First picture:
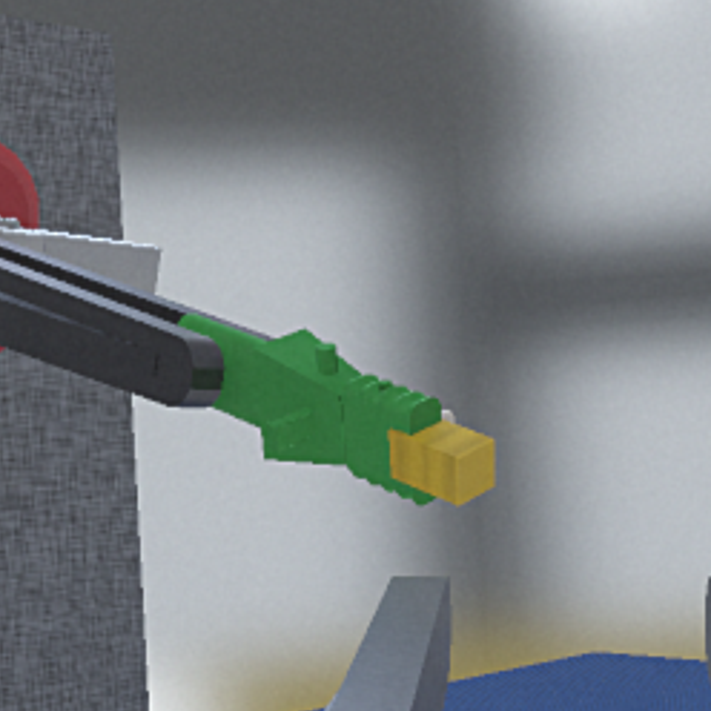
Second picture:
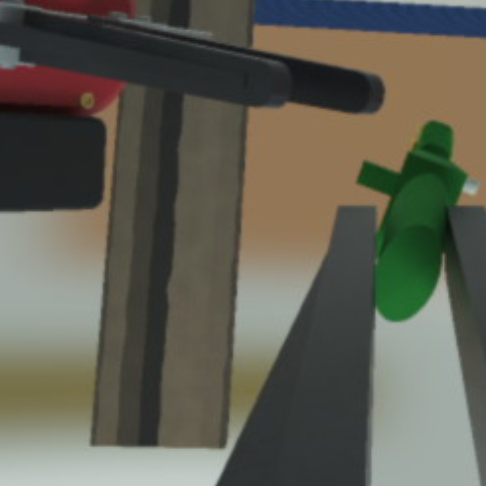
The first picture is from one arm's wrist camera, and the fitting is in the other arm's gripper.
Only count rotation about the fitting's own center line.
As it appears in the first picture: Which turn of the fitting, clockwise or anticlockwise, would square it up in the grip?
Clockwise

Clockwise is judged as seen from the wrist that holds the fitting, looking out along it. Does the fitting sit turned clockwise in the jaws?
Yes

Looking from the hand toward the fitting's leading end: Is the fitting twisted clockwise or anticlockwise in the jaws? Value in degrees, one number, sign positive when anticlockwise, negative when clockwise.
-20
